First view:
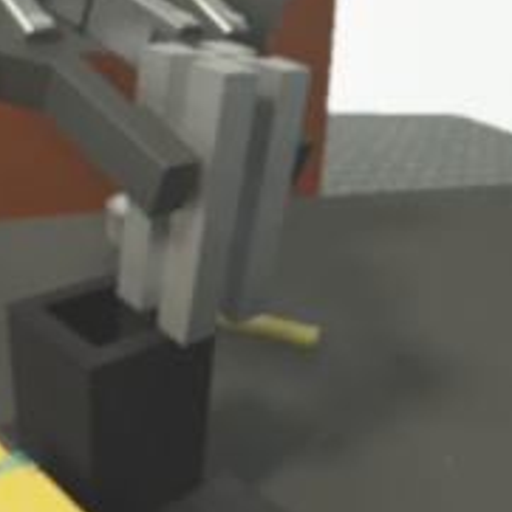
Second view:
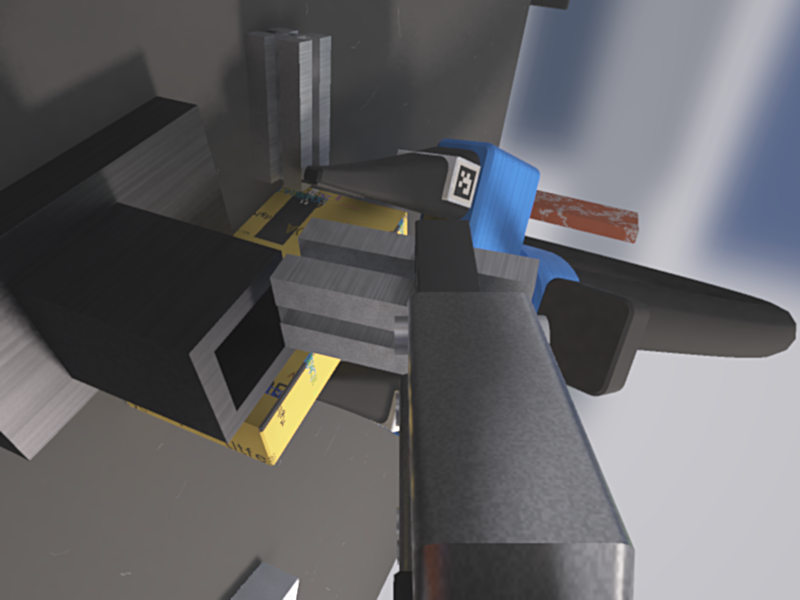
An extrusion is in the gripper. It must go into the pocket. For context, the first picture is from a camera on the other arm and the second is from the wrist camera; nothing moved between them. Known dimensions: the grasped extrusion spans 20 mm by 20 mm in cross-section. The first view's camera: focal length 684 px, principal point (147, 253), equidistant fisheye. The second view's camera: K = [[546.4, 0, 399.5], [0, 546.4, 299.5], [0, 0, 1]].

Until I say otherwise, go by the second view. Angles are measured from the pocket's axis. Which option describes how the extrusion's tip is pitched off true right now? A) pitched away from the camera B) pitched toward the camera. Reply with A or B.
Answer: B
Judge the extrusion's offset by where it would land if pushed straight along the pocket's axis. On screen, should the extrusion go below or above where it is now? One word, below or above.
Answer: below
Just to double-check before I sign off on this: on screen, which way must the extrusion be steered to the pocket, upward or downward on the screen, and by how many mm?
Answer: Downward, 16.3 mm
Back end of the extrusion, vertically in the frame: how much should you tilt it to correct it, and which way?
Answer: 5°, down
